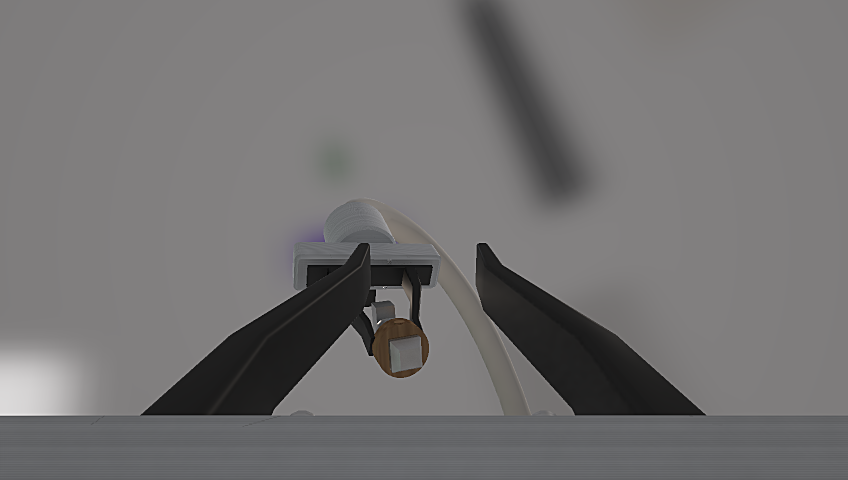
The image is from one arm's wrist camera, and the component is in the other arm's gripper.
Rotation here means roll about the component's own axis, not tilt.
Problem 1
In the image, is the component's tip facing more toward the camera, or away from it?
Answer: Toward

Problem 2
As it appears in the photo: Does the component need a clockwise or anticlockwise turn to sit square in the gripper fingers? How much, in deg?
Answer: Clockwise, 7°

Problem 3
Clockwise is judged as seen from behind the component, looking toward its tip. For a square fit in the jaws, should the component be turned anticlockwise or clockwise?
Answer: Anticlockwise

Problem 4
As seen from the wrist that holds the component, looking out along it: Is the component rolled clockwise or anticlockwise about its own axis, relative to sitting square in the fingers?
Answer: Clockwise

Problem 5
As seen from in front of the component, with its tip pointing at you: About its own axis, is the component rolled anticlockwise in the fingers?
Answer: Yes
